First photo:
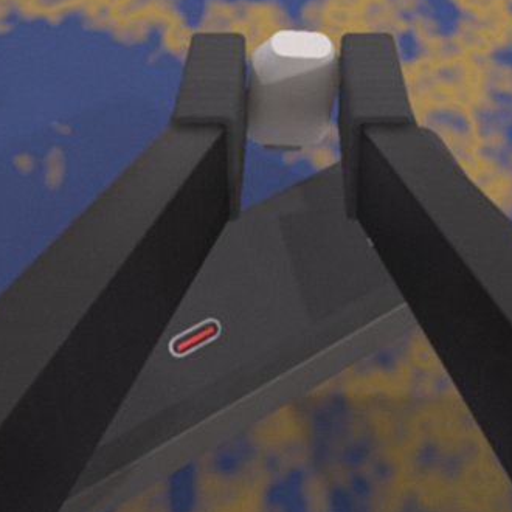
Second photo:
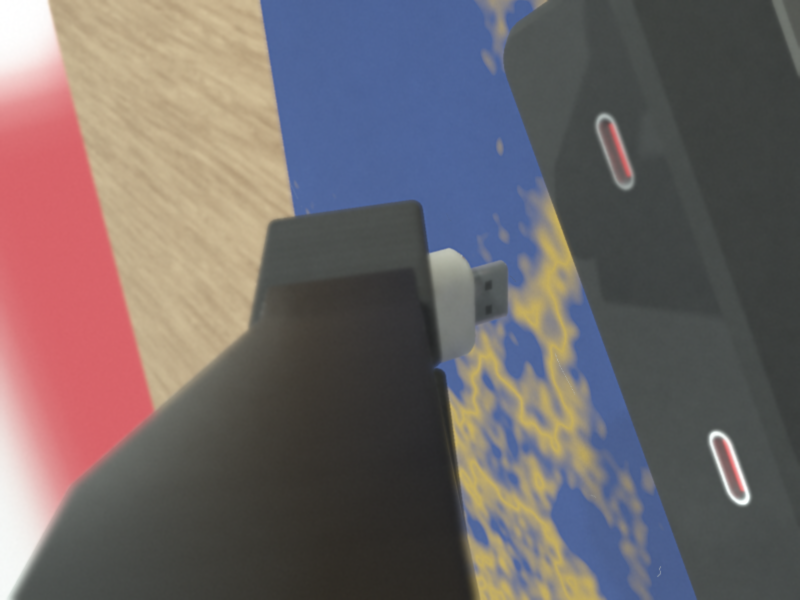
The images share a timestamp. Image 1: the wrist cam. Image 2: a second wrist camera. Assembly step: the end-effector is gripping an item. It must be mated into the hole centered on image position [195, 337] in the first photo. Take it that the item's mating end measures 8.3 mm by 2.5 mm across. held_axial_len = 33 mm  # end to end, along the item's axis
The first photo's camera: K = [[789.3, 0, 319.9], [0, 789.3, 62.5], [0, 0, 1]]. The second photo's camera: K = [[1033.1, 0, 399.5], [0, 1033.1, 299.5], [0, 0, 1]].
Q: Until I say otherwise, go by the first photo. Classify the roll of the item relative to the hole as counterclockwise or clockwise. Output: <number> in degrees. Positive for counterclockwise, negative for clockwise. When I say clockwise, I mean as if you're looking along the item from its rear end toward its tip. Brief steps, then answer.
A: Across its tip, its midline runs from [259, 144] to [302, 146]
Matched to the hole, that would run from [262, 154] to [300, 137]
So it's rolled about 29° clockwise
=> -29
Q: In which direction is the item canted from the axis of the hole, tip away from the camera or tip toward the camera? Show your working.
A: If it were straight, the item would be seen about 25° from end-on
It's seen about 28° from end-on
Its rear end leans 28 - 25 = 3° away from the camera, so its tip points toward the camera
=> Toward
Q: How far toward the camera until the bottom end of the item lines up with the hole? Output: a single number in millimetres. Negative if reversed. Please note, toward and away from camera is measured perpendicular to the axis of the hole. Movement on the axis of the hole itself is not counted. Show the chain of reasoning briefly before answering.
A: The first photo: tip at [281, 145], hole at [195, 337]
The second photo: tip at [504, 288], hole at [729, 467]
Let g be the gap along the axis, d the offset away from the first photo's camera, and s the offset to the right in the first photo
s ≈ 18.3 mm
In the first photo it looks 26.3 mm out along the axis: 0.22 g + 0.94 d - 0.27 s = 26.3
In the second photo it looks 12.6 mm out along the axis: 0.8 g + 0.44 d - 0.41 s = 12.6
Solving: g = 7.9 mm, d = 31.4 mm
=> 31.4
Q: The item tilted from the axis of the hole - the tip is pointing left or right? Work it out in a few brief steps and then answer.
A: Tip at [281, 145]
30 mm back along its center line: [298, 56]
If it were straight, that would be at [284, 63]
The difference has a component of 15.1 px right
At about 6.33 px/mm, that's 15.1 / 6.33 = 2.4 mm
Its rear end leans asin(2.4 / 30) = 5° that way, so its tip points left
=> Left
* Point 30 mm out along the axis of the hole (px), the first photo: [179, 291]
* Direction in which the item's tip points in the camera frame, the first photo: [-0.13, 0.55, 0.82]
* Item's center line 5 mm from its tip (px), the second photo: [472, 297]
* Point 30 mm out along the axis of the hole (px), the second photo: [532, 578]
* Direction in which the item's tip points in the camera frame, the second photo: [0.87, -0.25, 0.41]
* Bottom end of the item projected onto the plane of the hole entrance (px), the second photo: [549, 269]
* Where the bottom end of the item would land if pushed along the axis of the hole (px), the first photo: [280, 162]
